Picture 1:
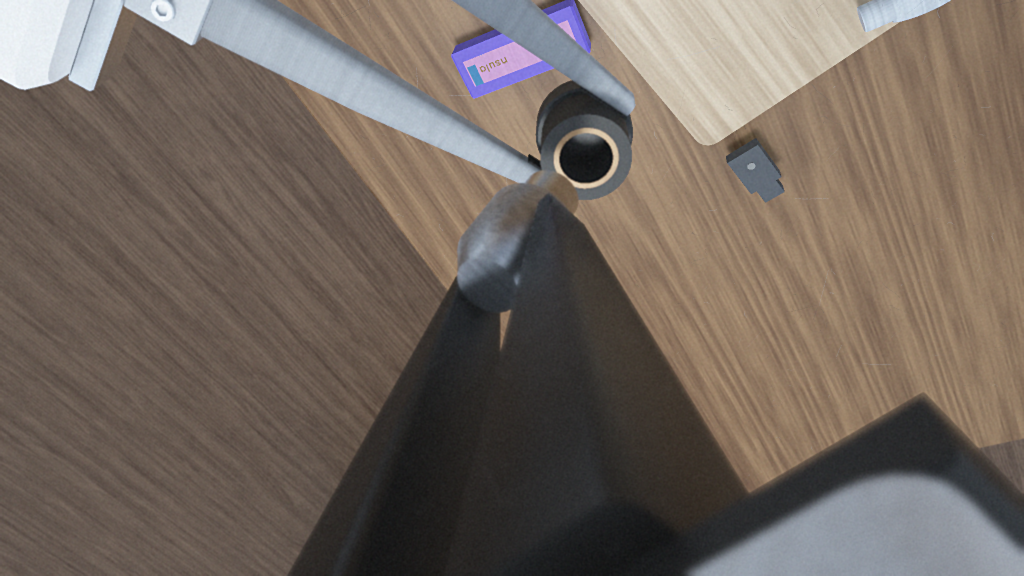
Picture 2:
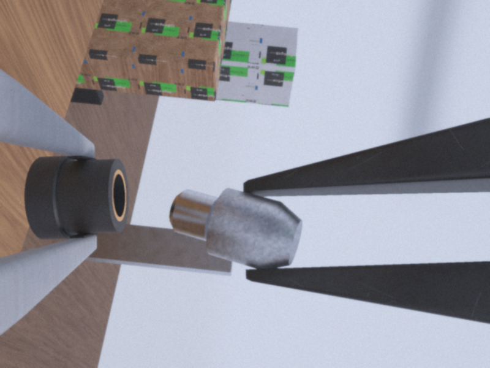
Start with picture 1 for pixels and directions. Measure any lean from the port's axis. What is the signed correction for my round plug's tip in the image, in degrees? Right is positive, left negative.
-20°

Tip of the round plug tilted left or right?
Right

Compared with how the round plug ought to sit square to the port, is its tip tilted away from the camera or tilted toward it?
Toward it

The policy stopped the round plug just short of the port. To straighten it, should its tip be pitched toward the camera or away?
Its tip should be pitched away from the camera.

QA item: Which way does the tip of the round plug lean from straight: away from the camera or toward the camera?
The tip leans 5° toward the camera.

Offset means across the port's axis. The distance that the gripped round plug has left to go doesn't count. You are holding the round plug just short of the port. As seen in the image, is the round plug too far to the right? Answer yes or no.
No

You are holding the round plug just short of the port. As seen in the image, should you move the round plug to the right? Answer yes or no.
Yes

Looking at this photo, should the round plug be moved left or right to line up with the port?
It should be moved right.
